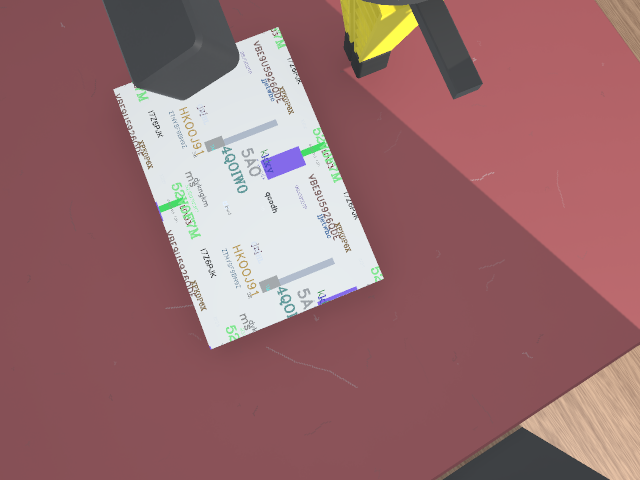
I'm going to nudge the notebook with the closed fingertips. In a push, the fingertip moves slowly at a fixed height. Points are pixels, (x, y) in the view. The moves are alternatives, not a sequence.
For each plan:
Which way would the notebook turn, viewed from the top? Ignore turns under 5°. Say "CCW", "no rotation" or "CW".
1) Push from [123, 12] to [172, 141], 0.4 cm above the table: CCW
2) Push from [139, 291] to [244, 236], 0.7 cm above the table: CCW
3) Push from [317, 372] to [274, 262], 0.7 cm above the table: no rotation
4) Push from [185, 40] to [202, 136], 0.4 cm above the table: CCW
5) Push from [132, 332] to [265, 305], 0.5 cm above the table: CCW
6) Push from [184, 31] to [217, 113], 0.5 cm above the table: no rotation
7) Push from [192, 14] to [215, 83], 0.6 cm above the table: no rotation
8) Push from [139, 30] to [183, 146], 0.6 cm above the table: CCW
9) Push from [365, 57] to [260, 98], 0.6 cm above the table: CCW
